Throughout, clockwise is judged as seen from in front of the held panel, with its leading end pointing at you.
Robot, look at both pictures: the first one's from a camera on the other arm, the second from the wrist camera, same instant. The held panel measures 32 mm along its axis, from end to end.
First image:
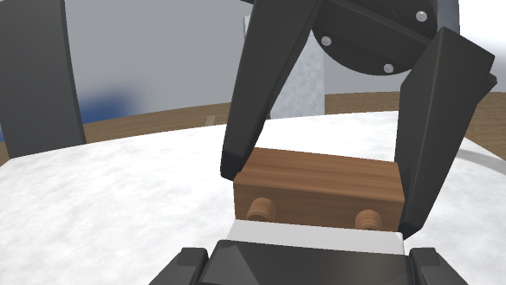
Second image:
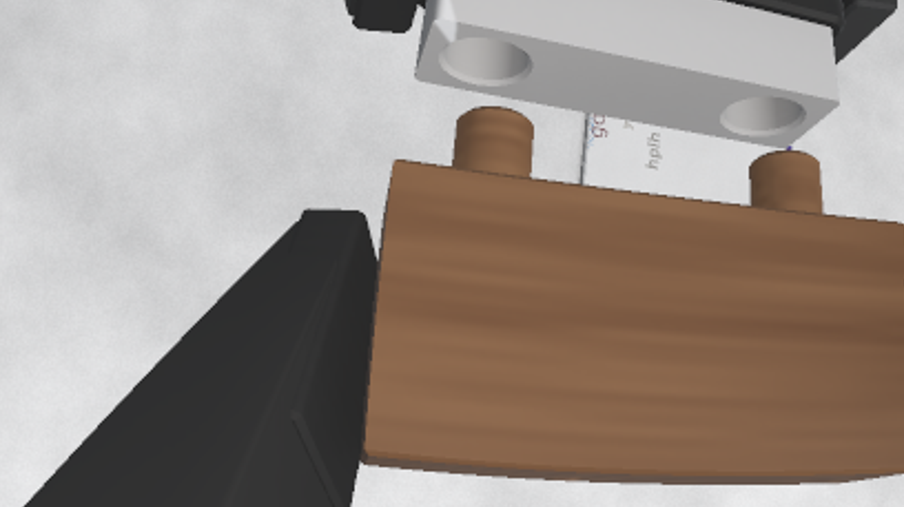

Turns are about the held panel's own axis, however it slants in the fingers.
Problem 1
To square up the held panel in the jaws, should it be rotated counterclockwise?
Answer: no
